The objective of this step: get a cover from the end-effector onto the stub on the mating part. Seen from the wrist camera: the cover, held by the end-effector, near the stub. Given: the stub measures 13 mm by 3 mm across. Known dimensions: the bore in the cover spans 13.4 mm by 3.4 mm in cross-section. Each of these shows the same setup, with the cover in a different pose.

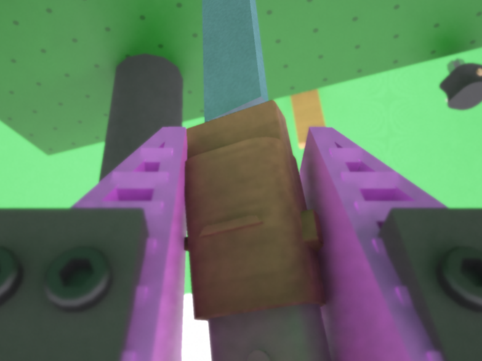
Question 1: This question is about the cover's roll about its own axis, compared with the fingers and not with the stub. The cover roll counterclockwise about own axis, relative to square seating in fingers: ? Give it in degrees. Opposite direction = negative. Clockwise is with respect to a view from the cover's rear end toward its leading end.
25
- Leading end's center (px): [234, 123]
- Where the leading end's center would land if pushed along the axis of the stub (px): [233, 104]
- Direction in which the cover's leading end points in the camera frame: [-0.10, -0.89, 0.45]

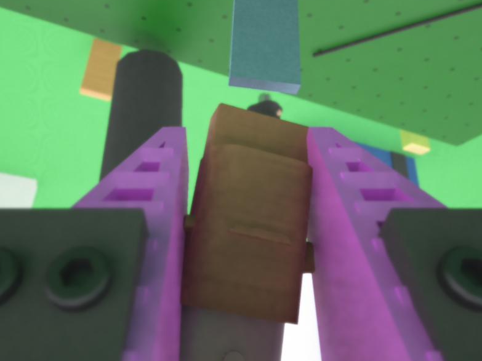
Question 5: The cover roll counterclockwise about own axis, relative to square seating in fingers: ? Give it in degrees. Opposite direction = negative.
-14
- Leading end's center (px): [260, 122]
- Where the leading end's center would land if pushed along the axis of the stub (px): [261, 90]
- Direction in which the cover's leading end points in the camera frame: [0.17, -0.92, 0.34]

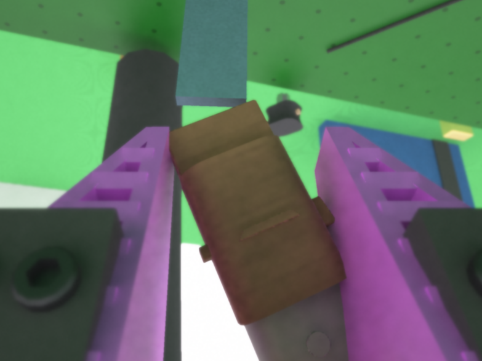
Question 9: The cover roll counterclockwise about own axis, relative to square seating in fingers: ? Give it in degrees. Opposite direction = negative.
-1
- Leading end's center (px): [210, 124]
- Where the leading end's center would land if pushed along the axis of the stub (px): [211, 101]
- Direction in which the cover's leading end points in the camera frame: [-0.40, -0.86, 0.31]

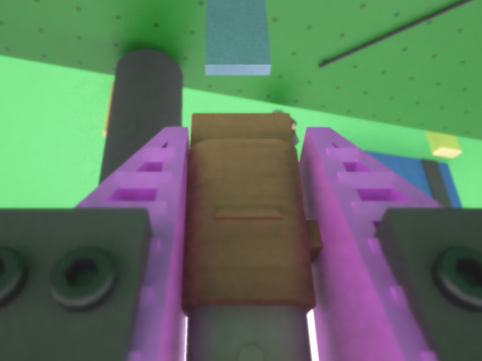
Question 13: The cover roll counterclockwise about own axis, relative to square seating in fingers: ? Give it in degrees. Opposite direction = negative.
0
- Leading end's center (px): [239, 123]
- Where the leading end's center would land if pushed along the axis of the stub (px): [237, 69]
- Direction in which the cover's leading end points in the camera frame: [0.00, -0.85, 0.52]

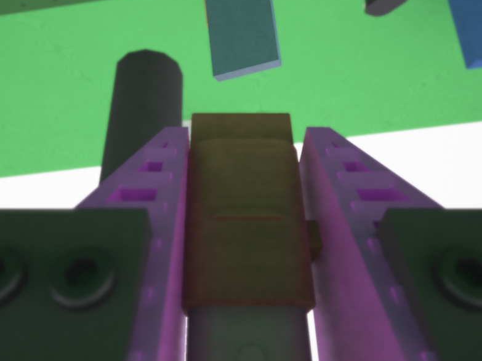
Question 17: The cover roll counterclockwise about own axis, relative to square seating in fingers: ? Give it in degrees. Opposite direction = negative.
0
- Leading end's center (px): [239, 123]
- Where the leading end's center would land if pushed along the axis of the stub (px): [233, 70]
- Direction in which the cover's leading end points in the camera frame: [0.00, -0.85, 0.52]

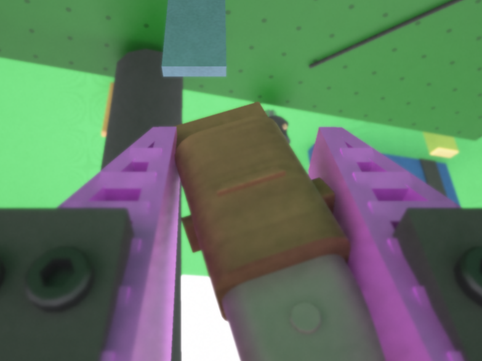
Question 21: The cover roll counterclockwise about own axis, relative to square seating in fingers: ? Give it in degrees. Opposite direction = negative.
8
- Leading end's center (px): [216, 128]
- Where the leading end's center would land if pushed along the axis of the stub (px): [216, 71]
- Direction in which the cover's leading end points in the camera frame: [-0.27, -0.66, 0.70]

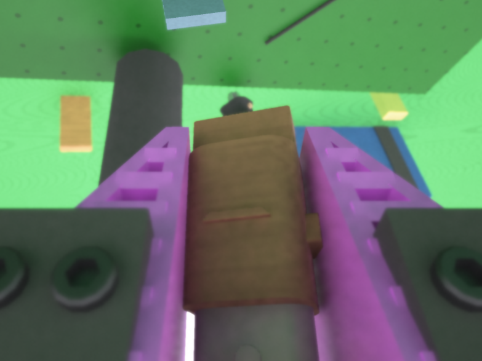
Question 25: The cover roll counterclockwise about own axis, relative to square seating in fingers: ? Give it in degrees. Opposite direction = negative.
16
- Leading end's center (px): [244, 123]
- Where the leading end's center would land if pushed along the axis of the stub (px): [216, 19]
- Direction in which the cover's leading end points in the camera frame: [0.00, -0.85, 0.52]

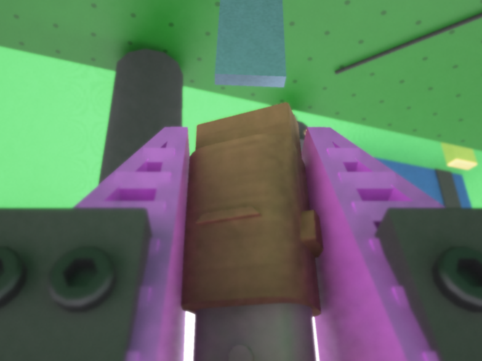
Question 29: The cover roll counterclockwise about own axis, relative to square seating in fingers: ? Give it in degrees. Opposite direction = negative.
24
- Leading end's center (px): [246, 123]
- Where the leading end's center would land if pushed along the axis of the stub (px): [247, 92]
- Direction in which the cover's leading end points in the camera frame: [0.02, -0.85, 0.52]
